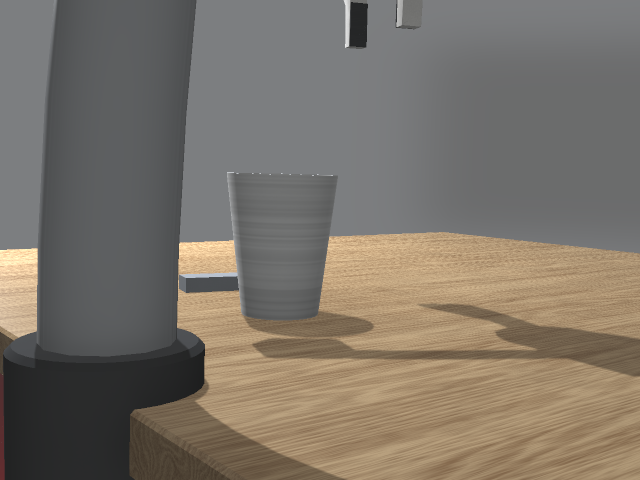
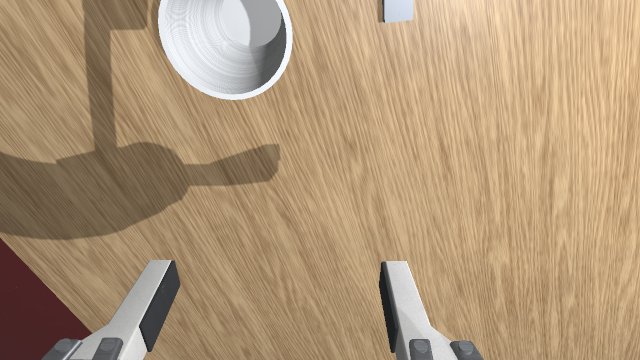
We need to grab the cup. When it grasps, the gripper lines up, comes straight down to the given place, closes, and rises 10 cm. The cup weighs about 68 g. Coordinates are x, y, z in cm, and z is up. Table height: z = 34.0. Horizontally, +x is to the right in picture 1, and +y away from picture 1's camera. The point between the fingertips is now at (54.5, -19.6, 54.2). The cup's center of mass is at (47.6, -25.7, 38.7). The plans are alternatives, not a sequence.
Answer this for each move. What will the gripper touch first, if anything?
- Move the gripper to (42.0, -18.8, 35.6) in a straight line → The cup
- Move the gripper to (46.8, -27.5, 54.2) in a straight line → Nothing
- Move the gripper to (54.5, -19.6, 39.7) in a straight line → Nothing
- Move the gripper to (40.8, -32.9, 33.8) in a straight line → The cup
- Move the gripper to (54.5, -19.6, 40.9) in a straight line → Nothing
